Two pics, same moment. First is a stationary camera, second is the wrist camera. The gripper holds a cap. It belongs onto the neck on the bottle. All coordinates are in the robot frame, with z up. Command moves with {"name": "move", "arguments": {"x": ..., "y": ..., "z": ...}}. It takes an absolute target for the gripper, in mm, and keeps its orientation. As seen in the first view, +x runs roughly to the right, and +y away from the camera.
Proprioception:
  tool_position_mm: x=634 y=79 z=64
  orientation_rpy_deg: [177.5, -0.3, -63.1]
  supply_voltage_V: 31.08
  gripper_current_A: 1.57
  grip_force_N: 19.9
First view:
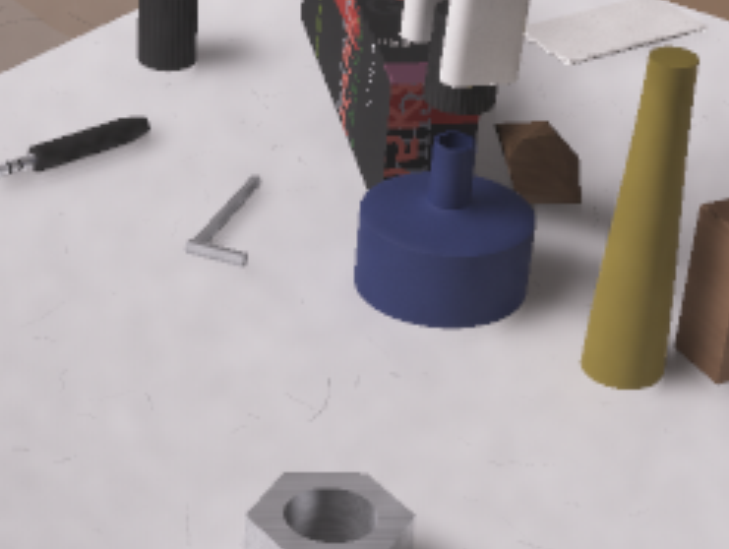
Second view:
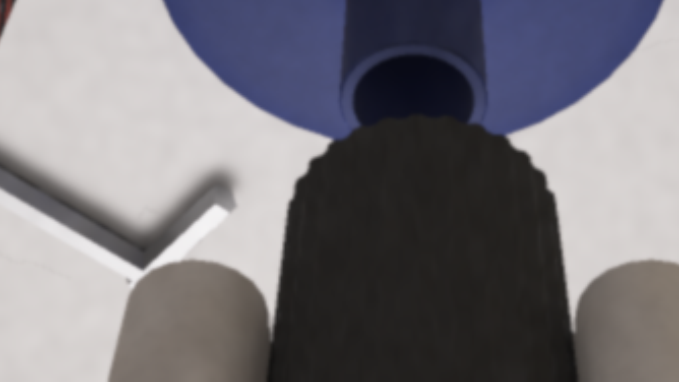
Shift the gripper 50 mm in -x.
{"name": "move", "arguments": {"x": 584, "y": 79, "z": 64}}
